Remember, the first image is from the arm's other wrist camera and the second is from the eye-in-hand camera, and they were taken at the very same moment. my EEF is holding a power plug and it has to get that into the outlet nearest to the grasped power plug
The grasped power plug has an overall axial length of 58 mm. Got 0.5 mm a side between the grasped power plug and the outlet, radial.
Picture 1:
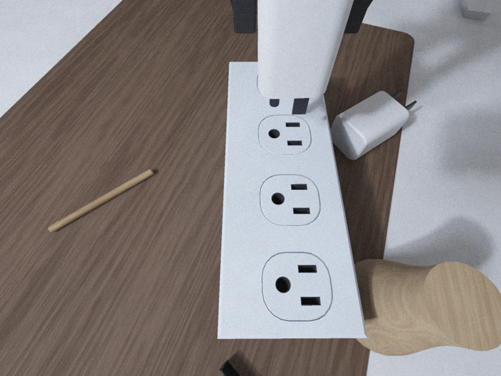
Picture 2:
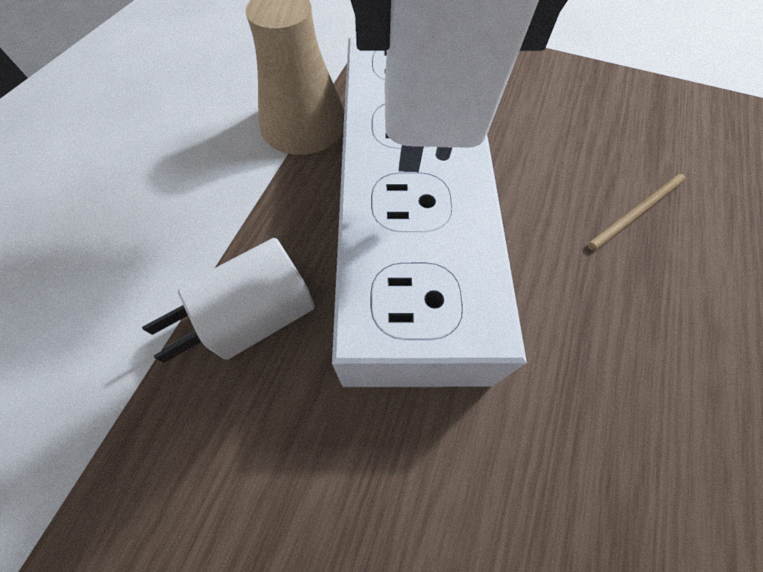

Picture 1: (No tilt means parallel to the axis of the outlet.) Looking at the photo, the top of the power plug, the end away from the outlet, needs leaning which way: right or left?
right

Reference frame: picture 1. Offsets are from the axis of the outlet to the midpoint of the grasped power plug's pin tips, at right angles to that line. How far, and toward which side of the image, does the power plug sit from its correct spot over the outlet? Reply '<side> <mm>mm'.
left 2mm
